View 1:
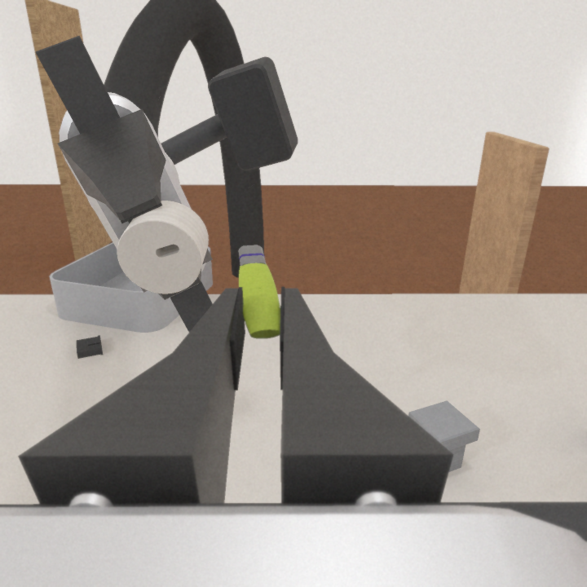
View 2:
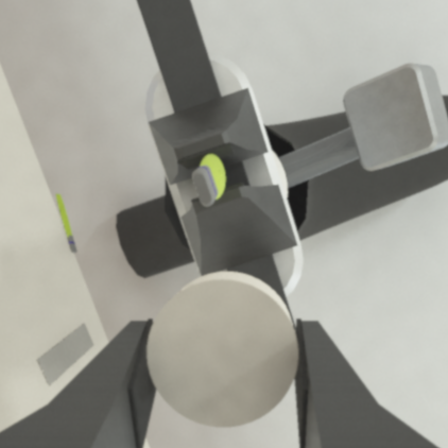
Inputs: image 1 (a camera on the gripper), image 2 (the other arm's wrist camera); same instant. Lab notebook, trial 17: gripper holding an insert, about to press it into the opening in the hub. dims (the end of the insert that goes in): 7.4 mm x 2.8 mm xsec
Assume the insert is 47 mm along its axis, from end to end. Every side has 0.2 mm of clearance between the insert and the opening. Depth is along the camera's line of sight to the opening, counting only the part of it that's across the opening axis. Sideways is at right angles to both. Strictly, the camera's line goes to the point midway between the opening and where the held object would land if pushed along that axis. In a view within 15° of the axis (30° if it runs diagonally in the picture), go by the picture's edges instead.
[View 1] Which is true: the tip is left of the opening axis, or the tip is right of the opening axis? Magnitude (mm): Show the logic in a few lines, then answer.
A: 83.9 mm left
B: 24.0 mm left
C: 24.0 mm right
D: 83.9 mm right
Tip at [250, 248], opening at [167, 250]
Gap along the axis ≈ 2.0 mm
Pushed straight in, it lands at [250, 245]
Its miss has a component of 78.1 px right
Scale that way ≈ 3.26 px/mm
Offset = 78.1 / 3.26 = 24.0 mm
Final answer: C
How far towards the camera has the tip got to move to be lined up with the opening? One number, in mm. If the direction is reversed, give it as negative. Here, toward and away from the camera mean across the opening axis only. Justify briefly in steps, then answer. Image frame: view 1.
Tip at [250, 248], opening at [167, 250]
Gap along the axis ≈ 2.0 mm
Pushed straight in, it lands at [250, 245]
Its miss has a component of 30.2 px closer to the camera
Scale that way ≈ 2.82 px/mm
Offset = 30.2 / 2.82 = 10.7 mm
Final answer: -10.7
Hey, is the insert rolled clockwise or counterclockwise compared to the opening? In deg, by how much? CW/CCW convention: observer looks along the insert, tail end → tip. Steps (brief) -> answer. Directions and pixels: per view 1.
Across its tip, its midline runs from [240, 249] to [260, 248]
Matched to the opening, that would run from [241, 252] to [259, 245]
So it's rolled about 18° clockwise
Final answer: 18 degrees clockwise
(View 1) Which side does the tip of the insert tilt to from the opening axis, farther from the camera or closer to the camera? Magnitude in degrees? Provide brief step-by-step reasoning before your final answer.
Tip at [250, 248]
30 mm back along its center line: [258, 296]
If it were straight, that would be at [242, 302]
The difference has a component of 9.9 px closer to the camera
At about 3.31 px/mm, that's 9.9 / 3.31 = 3.0 mm
Its tail end leans asin(3.0 / 30) = 6° that way, so its tip points farther from the camera
Final answer: 6 degrees farther
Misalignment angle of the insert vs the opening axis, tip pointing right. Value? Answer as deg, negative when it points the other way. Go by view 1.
-7
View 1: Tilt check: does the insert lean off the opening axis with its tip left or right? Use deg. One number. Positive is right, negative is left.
-7
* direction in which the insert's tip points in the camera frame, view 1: [-0.15, -0.48, 0.86]
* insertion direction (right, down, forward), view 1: [-0.01, -0.53, 0.85]
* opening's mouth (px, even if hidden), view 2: [236, 319]
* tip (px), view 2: [202, 188]
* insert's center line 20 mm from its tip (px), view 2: [210, 178]
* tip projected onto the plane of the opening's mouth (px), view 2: [201, 188]
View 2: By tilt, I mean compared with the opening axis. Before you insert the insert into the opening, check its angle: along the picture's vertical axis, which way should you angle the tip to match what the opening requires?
Up
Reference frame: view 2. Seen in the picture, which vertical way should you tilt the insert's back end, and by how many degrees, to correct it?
Down, 9°
